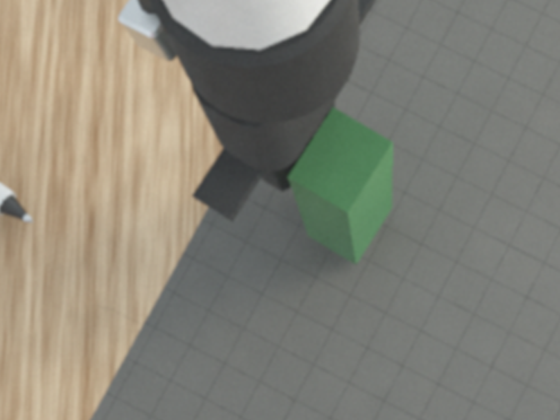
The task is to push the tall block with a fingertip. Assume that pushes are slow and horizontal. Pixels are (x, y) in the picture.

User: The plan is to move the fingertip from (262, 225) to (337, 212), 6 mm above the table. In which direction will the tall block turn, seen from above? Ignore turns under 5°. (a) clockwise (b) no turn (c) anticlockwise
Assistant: b
